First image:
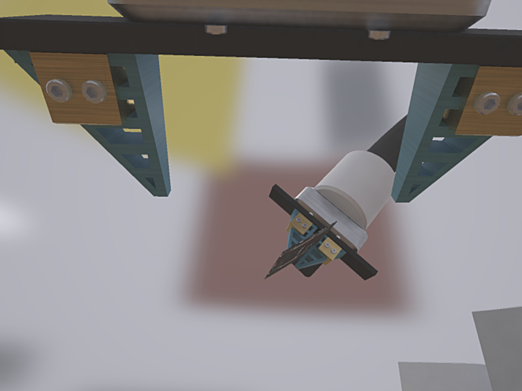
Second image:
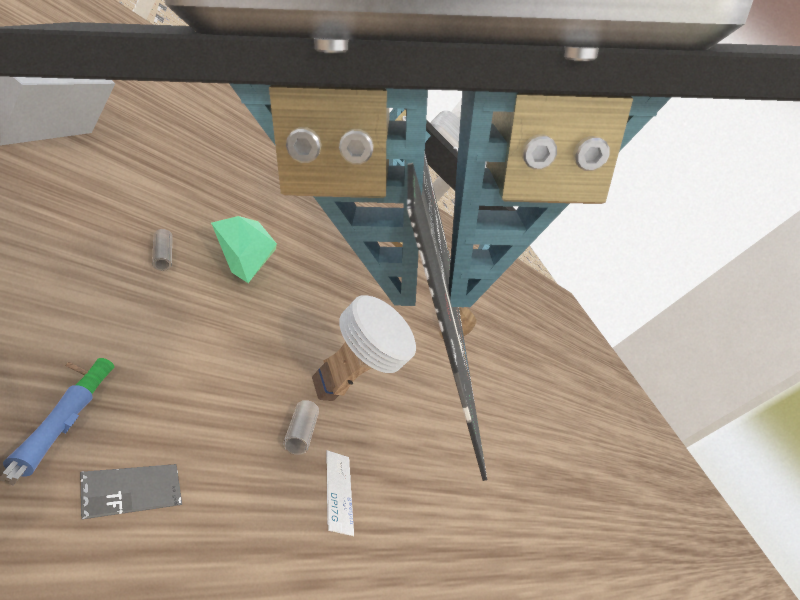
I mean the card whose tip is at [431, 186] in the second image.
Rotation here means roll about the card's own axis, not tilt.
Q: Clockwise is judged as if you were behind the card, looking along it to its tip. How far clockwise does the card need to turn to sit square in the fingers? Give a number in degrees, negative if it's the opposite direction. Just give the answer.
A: 17
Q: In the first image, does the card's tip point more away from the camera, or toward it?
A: Toward
